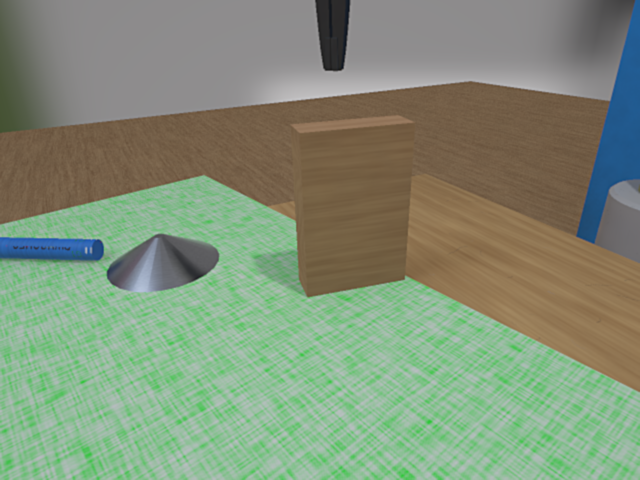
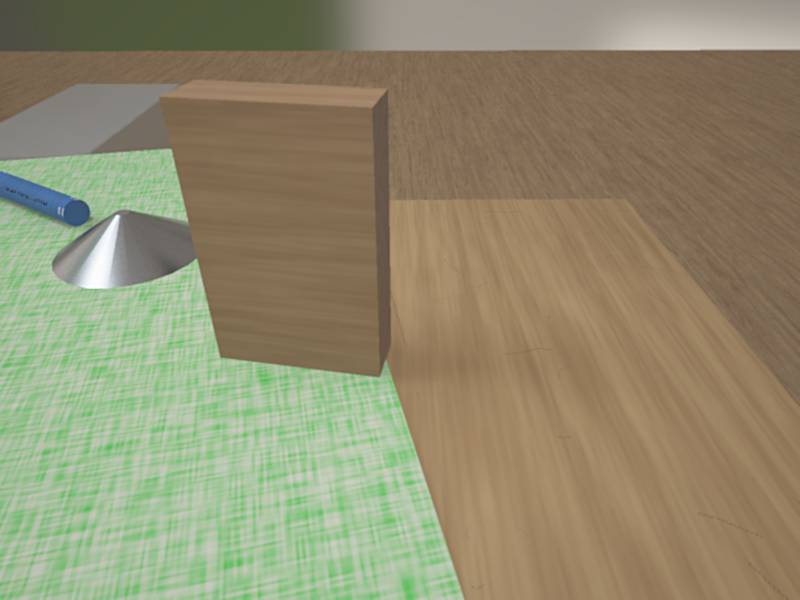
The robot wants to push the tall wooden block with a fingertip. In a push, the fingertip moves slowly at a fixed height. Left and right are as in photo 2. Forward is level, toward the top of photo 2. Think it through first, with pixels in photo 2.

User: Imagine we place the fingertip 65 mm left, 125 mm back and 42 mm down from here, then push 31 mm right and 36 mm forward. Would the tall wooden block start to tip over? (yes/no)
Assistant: Center of mass: (293, 239)
Path: (163, 207) to (290, 162)
The push is 80 mm up, and the edge of the base is 13 mm past the center of mass.
Tipping takes table friction over about 0.2, and most tables have more.
Answer: yes
